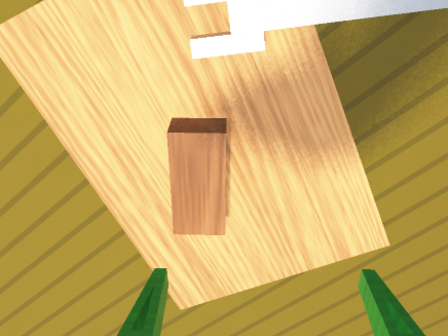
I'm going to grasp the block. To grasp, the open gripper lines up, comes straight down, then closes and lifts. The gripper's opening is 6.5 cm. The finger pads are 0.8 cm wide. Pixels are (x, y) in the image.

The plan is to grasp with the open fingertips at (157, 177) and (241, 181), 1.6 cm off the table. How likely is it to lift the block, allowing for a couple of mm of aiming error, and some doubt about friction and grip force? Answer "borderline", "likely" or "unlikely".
likely
